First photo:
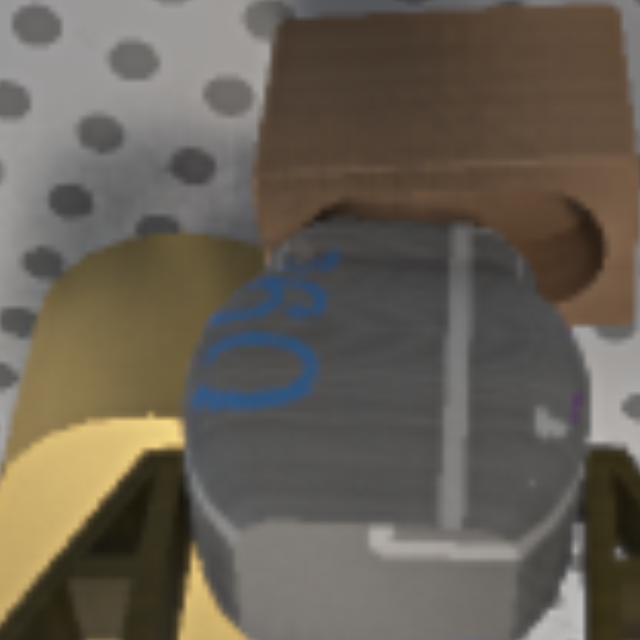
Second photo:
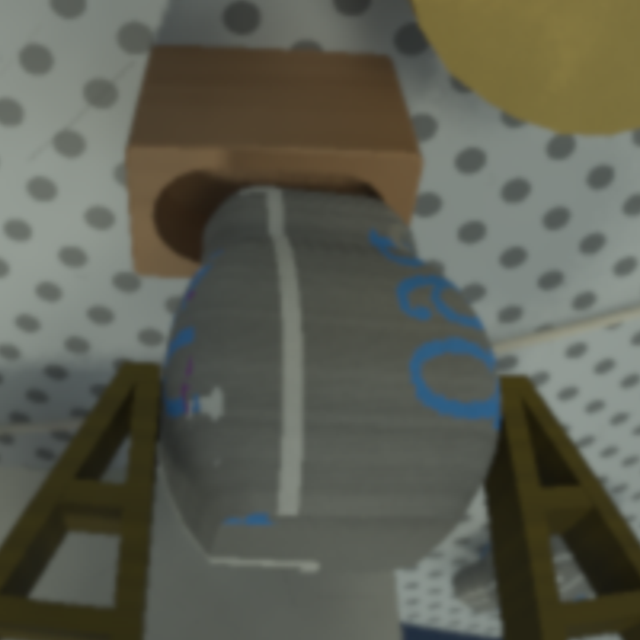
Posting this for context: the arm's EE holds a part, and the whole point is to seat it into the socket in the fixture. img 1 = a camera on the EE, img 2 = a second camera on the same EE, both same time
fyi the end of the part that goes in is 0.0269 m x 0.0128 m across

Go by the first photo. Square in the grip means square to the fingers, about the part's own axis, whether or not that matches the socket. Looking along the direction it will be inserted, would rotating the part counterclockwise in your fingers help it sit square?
Yes
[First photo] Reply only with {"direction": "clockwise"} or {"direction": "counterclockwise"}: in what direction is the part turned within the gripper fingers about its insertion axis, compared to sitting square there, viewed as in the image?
{"direction": "clockwise"}
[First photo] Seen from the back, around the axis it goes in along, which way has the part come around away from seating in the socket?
Clockwise
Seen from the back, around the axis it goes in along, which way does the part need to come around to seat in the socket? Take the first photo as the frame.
Counterclockwise
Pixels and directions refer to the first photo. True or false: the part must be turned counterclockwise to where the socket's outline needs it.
True
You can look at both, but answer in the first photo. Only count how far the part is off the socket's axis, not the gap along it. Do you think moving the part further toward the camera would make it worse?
No
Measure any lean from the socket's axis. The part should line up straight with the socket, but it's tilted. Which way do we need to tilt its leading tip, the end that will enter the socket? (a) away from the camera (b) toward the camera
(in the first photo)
b
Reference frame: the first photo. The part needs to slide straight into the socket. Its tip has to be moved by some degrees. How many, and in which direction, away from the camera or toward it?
6 degrees, toward the camera.
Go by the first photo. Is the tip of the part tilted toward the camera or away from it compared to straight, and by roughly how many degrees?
Away from the camera, 6°
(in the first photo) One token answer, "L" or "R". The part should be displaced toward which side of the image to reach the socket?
R
